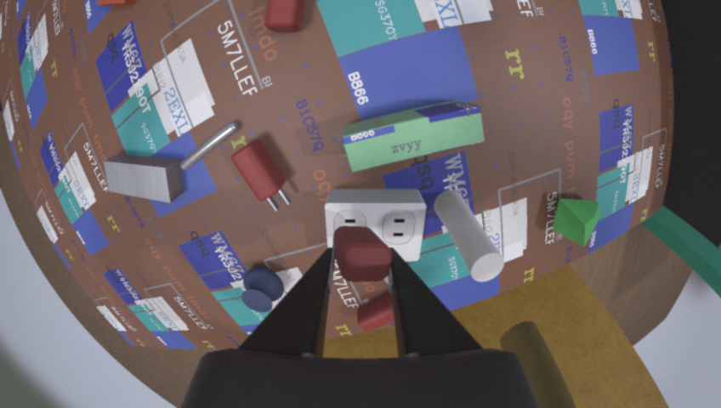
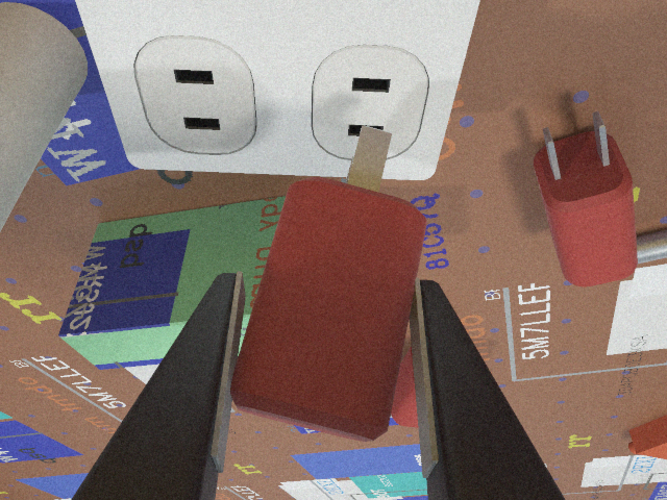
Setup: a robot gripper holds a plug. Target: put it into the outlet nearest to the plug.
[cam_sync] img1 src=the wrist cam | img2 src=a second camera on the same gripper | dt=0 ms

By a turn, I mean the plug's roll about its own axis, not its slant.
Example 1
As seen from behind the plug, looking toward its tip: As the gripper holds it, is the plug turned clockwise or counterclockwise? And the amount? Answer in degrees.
Clockwise, 5°

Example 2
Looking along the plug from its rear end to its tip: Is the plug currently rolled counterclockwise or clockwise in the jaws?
Clockwise

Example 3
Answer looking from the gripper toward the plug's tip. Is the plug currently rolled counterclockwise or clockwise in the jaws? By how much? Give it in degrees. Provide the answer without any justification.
Clockwise, 5°
